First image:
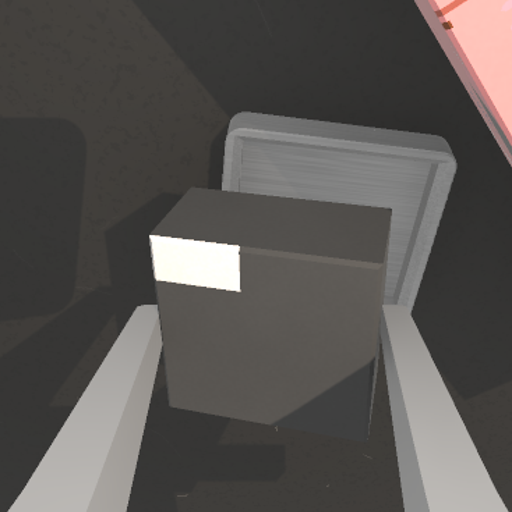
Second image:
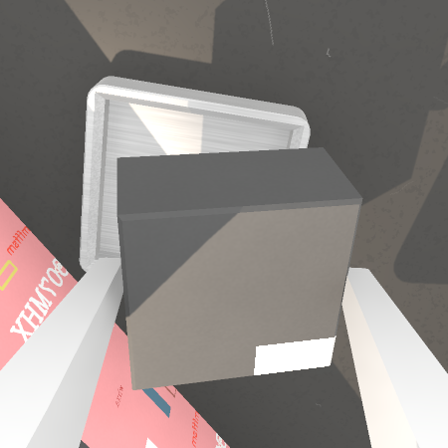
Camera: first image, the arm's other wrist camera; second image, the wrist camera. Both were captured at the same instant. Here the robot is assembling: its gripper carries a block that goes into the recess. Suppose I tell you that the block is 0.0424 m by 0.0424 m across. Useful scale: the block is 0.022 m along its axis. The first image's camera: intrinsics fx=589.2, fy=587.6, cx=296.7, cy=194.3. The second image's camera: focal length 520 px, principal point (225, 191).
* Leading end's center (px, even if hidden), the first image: (288, 280)
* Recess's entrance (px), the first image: (326, 237)
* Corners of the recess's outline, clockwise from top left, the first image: (242, 144), (440, 168), (396, 314), (227, 297)
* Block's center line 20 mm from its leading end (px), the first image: (265, 338)
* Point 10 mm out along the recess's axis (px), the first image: (328, 262)
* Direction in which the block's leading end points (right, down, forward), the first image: [0.21, -0.43, 0.88]
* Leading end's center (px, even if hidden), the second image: (220, 235)
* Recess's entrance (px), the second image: (186, 202)
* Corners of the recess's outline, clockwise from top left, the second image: (103, 101), (294, 132), (258, 289), (93, 263)
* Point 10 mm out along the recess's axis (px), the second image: (182, 221)
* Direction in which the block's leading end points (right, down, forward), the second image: [-0.18, -0.50, 0.85]
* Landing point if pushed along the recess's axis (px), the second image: (222, 203)
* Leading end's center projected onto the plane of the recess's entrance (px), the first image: (289, 237)
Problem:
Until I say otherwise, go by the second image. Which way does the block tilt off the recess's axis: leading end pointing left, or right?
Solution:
Left
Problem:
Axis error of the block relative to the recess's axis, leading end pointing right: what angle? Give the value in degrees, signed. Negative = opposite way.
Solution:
-13
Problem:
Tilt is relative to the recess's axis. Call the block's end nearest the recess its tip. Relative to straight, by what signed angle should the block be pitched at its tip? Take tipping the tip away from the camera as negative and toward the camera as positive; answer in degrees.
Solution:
-4°
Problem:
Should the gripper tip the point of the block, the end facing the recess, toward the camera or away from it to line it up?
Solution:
Away from it
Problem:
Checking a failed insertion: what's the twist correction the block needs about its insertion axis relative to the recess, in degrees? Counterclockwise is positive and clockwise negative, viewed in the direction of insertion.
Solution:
-8°
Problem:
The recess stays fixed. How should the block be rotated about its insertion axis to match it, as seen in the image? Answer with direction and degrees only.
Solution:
clockwise 8 degrees
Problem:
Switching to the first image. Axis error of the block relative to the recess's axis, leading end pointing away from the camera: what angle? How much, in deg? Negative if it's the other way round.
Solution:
+6
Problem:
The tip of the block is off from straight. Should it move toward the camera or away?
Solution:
toward
